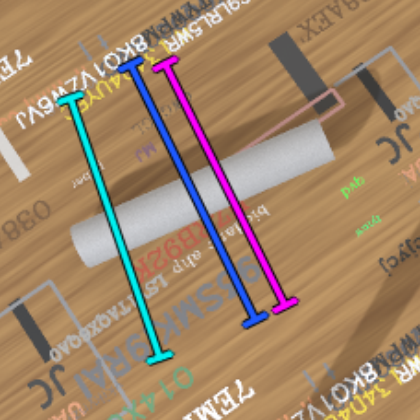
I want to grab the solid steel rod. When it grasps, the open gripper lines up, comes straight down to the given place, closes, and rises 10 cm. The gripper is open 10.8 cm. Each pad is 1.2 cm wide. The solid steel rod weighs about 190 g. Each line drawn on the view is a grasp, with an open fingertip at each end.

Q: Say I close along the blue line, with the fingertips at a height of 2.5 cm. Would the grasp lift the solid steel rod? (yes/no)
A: no
